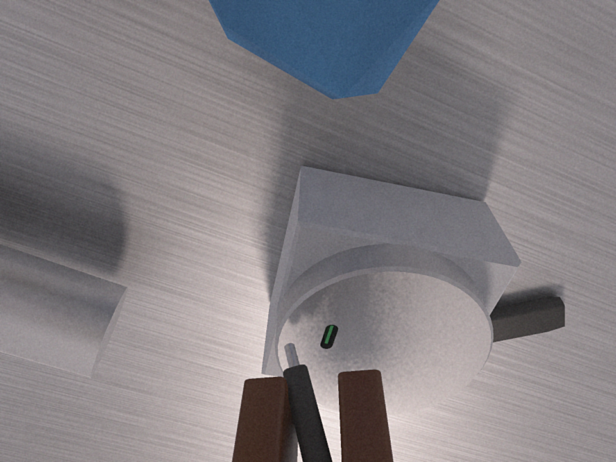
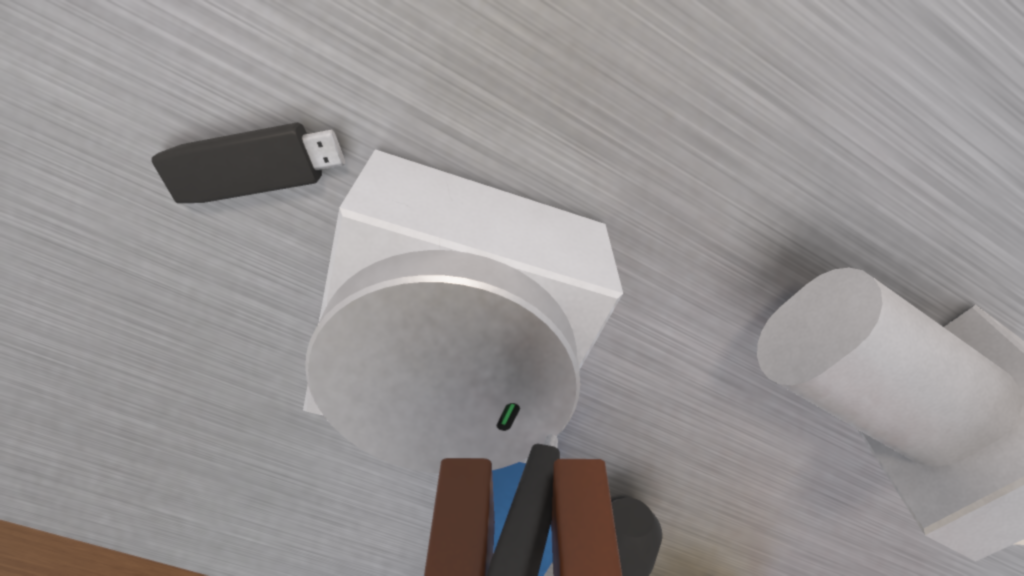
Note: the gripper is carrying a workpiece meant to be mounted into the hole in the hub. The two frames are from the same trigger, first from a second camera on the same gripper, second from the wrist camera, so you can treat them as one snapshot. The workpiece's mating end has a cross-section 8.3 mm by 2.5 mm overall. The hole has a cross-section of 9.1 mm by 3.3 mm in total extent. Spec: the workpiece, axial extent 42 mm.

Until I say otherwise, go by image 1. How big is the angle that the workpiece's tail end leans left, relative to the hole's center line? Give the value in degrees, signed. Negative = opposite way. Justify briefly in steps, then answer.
Tip at (290, 350)
20 mm back along its center line: (311, 434)
If it were straight, that would be at (286, 427)
The difference has a component of 24.9 px right
At about 4.8 px/mm, that's 24.9 / 4.8 = 5.2 mm
Its tail end leans asin(5.2 / 20) = 15° that way, so its tip points left
Final answer: -15
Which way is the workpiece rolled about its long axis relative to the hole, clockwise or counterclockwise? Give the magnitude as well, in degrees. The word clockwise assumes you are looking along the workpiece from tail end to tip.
Counterclockwise, 20 deg
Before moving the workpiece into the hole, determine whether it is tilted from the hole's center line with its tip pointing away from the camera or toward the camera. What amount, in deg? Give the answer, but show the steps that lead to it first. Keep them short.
If it were straight, the workpiece would be seen about 49° from end-on
It's seen about 63° from end-on
Its tail end leans 63 - 49 = 14° away from the camera, so its tip points toward the camera
Final answer: Toward, 14 deg
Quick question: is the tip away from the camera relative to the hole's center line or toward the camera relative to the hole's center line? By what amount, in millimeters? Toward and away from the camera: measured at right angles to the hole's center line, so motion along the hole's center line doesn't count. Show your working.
Image 1: tip at (290, 350), hole at (329, 337)
Image 2: tip at (551, 450), hole at (508, 417)
Let g be the gap along the axis, d the offset away from image 1's camera, and s the offset to the right in image 1
s ≈ -9.4 mm
In image 1 it looks 3.0 mm out along the axis: 0.74 g + 0.68 d + 0.04 s = 3.0
In image 2 it looks 6.5 mm out along the axis: 0.75 g - 0.66 d - 0.07 s = 6.5
Solving: g = 6.2 mm, d = -1.8 mm
Final answer: Toward, 1.8 mm
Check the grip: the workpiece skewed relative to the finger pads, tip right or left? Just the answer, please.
Left
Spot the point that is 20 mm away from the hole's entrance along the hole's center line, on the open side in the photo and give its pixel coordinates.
(331, 406)
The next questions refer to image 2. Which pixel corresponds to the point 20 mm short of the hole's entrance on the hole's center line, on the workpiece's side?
(505, 500)
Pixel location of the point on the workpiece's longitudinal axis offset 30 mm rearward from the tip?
(517, 564)
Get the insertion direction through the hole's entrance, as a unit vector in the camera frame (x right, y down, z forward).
[0.02, -0.57, 0.82]
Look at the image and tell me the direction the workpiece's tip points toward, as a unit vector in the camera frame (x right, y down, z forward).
[0.24, -0.32, 0.91]
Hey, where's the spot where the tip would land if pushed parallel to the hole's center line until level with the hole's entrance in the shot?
(550, 427)
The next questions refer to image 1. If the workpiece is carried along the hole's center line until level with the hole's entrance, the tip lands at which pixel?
(291, 331)
